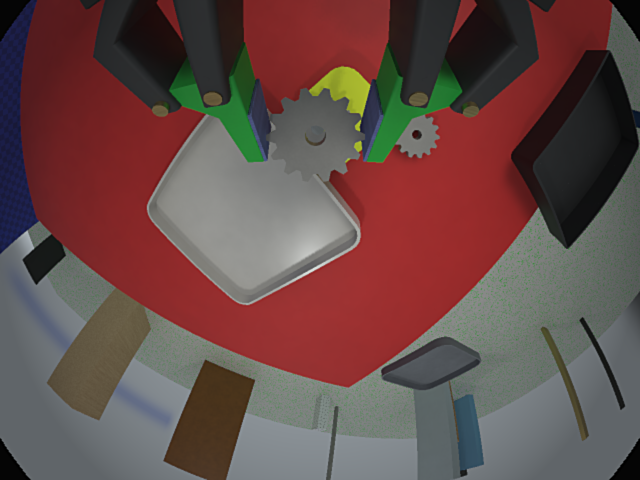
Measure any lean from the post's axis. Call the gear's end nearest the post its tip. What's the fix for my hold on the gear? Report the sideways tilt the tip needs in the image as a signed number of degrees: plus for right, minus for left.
8°
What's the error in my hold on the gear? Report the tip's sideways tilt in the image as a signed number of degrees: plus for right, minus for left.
-8°
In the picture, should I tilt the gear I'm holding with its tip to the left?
No
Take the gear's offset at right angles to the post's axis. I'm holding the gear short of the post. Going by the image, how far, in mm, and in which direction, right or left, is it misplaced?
2 mm, right
